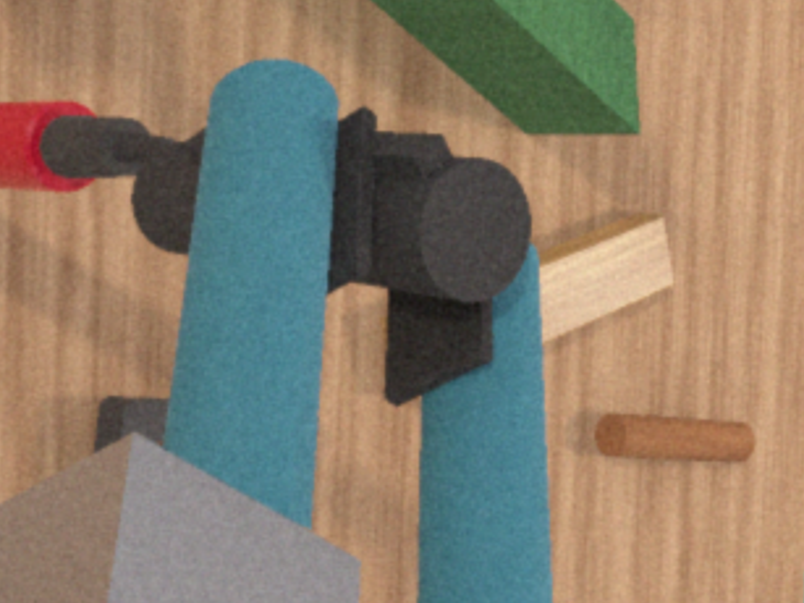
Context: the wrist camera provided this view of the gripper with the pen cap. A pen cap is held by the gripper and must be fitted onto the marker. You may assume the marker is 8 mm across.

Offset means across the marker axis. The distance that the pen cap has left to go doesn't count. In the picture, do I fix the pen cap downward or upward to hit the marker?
Fix it upward in the picture.

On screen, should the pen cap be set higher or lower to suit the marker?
higher

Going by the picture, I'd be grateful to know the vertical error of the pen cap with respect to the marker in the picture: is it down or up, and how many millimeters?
Down, 5 mm

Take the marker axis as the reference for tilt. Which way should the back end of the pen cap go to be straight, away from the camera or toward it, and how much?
Away from the camera, 2 degrees.

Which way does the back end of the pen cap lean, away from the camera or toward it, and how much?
Toward the camera, 2 degrees.

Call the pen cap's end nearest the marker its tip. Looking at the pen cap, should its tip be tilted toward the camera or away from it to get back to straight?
toward

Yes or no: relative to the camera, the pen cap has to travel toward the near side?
No

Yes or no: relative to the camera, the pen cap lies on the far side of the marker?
No

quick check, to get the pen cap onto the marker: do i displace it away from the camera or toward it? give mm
away from the camera, 4 mm
